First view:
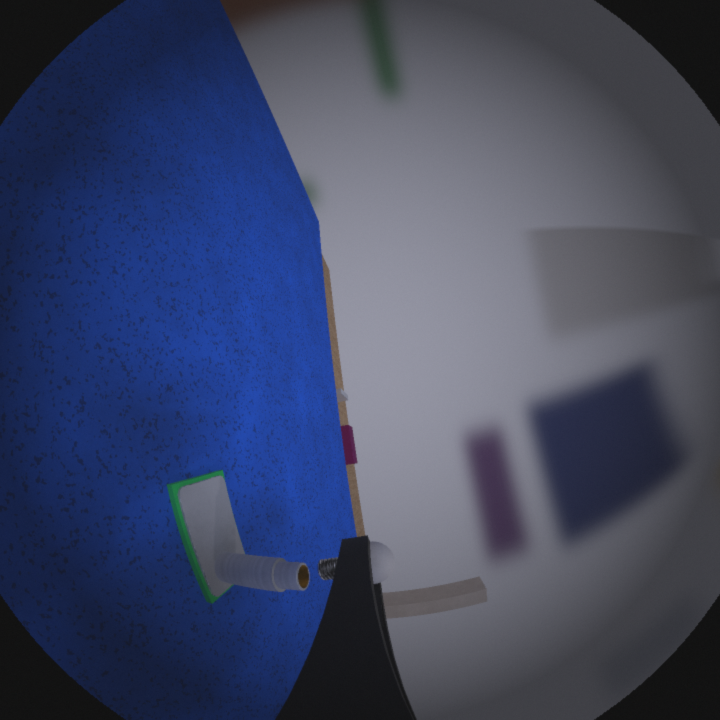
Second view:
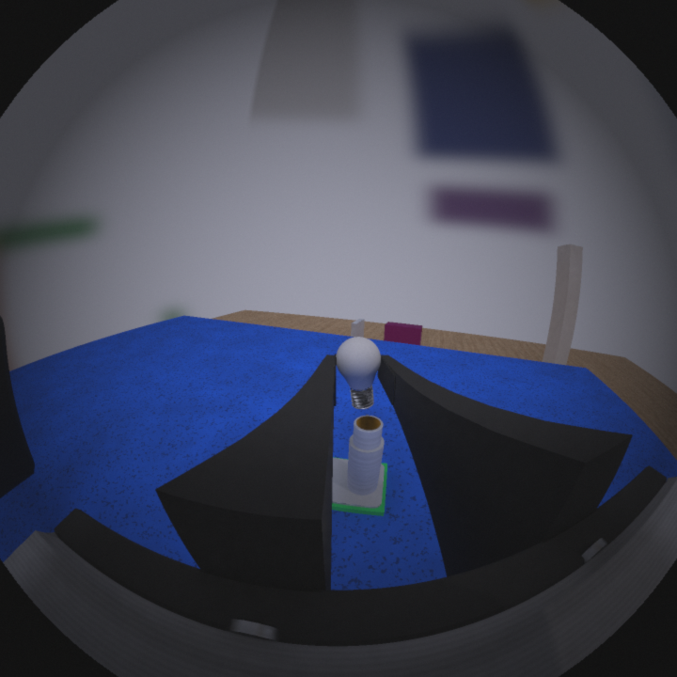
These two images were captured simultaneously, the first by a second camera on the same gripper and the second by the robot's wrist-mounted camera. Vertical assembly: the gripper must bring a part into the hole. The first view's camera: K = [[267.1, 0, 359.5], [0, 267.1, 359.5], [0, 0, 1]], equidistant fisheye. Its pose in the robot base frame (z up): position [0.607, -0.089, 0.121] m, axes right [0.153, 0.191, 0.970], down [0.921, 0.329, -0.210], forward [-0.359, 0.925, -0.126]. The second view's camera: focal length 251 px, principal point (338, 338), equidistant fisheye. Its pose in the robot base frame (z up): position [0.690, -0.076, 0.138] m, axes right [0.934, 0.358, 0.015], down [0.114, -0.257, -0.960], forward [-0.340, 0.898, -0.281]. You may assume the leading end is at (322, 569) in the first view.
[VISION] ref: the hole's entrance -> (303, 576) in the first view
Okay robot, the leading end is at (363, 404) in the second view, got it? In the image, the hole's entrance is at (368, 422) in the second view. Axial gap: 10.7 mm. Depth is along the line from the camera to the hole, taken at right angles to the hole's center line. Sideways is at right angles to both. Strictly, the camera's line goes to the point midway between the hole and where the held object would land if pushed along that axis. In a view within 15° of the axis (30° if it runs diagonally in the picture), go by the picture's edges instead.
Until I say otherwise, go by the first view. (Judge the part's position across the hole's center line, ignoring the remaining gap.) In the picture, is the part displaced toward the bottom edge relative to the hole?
No
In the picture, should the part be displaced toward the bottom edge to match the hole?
Yes
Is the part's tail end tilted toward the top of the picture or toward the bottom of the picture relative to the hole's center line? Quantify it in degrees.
Up, 6°
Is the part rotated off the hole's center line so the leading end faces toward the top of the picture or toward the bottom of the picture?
Down
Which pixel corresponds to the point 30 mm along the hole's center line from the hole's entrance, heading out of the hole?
(361, 576)
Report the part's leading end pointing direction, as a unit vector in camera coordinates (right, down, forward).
[-0.93, 0.35, 0.11]
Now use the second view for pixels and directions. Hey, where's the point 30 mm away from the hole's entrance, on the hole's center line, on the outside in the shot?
(372, 373)
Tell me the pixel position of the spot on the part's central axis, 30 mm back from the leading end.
(357, 351)
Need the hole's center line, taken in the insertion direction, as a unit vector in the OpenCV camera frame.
[-0.02, 0.96, 0.28]
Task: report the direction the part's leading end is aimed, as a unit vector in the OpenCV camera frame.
[0.13, 0.96, 0.27]
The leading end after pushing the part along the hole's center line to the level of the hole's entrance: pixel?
(361, 420)
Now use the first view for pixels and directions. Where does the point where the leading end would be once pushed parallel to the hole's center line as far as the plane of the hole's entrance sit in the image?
(303, 569)
